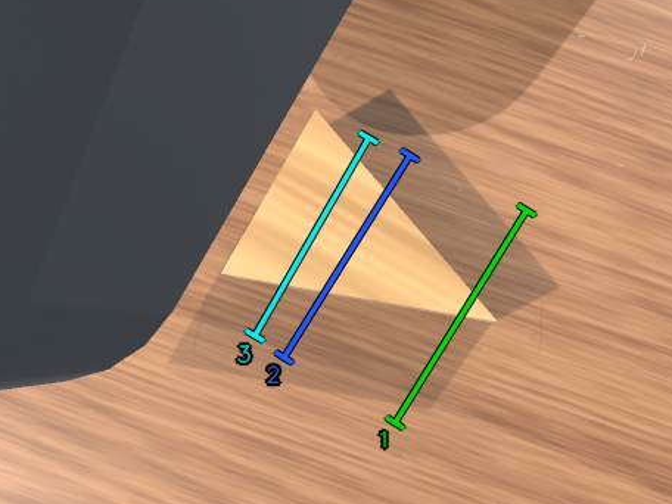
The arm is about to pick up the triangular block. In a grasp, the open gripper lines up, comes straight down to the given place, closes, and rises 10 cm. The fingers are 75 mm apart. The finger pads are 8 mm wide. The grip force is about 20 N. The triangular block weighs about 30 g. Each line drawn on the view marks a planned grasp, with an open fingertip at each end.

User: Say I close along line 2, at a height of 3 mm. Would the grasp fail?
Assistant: No
